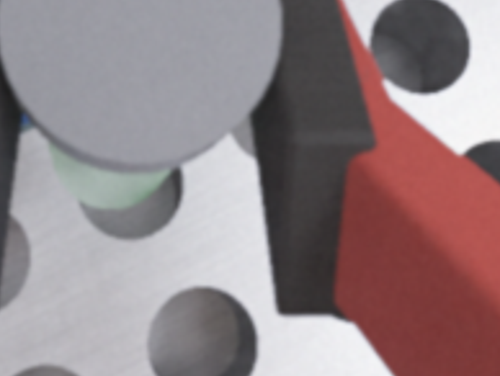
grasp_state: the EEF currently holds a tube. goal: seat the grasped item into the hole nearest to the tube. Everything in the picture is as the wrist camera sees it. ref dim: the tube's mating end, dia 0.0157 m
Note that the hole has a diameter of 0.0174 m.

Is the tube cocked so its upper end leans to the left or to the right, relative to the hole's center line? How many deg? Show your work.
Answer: Tip at [111, 147]
50 mm back along its center line: [124, 90]
If it were straight, that would be at [104, 91]
The difference has a component of 19.6 px to the right
At about 10.95 px/mm, that's 19.6 / 10.95 = 1.8 mm
Its upper end leans asin(1.8 / 50) = 2° that way, so its tip points to the left
Answer: 2° right
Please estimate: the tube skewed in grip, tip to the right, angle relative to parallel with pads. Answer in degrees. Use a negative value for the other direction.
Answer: -2
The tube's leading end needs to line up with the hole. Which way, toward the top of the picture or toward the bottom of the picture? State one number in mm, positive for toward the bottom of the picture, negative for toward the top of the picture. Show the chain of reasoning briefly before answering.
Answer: Tip at [111, 147], hole at [130, 184]
Gap along the axis ≈ 38.0 mm
Pushed straight in, it lands at [114, 172]
Its miss has a component of 12.1 px toward the top of the picture
Scale that way ≈ 6.38 px/mm
Offset = 12.1 / 6.38 = 1.9 mm
Answer: +1.9
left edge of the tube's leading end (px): [57, 147]
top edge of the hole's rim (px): [130, 129]
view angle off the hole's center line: 4°
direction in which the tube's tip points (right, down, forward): [-0.07, 0.30, 0.95]
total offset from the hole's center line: 3.2 mm
